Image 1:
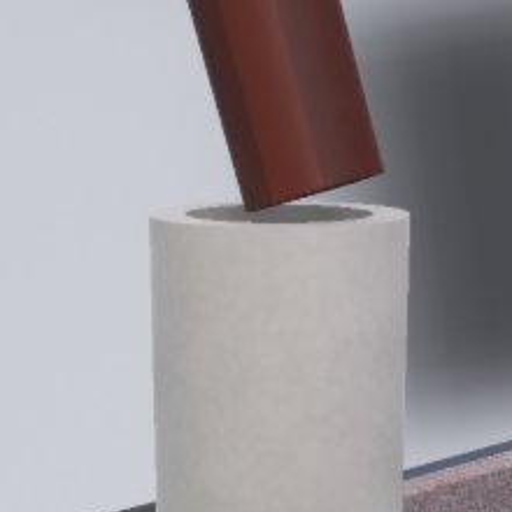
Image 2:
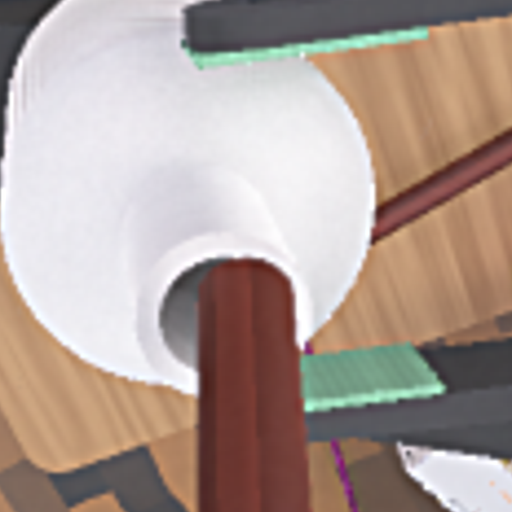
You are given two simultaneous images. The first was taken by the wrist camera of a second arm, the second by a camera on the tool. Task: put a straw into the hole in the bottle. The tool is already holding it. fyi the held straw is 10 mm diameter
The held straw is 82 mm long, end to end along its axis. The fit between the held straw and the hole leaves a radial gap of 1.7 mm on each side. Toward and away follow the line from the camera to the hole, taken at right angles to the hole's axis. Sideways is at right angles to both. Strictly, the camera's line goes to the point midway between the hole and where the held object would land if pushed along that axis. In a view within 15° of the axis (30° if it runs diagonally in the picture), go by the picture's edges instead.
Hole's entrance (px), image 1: [279, 213]
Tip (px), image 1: [315, 192]
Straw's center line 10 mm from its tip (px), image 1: [275, 46]
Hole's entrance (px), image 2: [222, 317]
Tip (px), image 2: [245, 297]
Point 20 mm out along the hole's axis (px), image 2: [246, 385]
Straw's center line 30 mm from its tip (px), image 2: [253, 486]
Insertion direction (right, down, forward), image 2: [0.01, -0.36, 0.93]
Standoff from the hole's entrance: 1.6 mm
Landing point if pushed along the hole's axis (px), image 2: [244, 292]
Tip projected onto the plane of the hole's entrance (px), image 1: [314, 216]
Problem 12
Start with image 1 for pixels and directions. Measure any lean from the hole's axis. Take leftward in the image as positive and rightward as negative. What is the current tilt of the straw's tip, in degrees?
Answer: -16°
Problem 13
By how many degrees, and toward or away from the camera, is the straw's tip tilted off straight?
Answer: 7 degrees, toward the camera.
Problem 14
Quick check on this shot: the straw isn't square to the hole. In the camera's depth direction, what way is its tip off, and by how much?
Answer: Toward the camera, 7°
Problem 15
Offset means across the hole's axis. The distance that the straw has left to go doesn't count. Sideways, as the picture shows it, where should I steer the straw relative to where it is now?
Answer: Further left
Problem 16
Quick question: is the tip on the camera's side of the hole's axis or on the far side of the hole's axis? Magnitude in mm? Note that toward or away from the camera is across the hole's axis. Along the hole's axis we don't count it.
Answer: Camera's side, 2.4 mm
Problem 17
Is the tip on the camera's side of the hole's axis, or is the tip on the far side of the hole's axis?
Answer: Camera's side
